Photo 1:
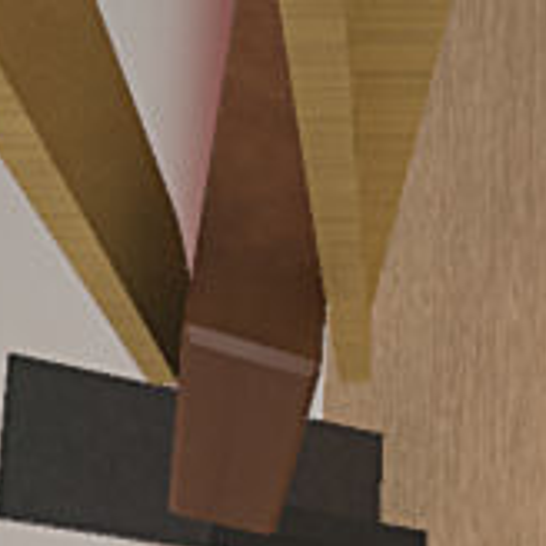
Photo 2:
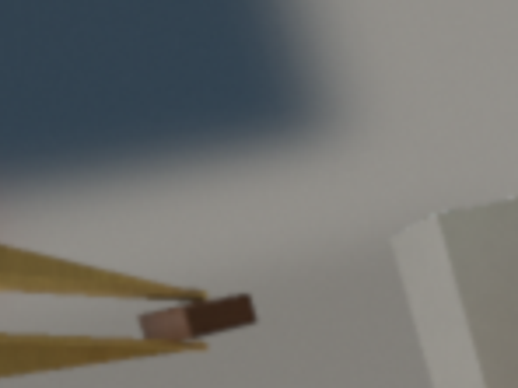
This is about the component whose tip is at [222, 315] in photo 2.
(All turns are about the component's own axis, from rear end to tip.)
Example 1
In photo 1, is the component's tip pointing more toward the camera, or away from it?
away
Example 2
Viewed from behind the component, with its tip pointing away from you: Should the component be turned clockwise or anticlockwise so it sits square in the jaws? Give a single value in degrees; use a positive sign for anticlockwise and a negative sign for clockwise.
18.5
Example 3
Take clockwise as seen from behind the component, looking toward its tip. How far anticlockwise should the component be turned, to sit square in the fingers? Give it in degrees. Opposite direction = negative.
18.5
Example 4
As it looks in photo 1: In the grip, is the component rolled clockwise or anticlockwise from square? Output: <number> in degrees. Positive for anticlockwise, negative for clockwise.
-18.5
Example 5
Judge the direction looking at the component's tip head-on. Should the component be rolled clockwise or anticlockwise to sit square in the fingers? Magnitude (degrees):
18.5° clockwise
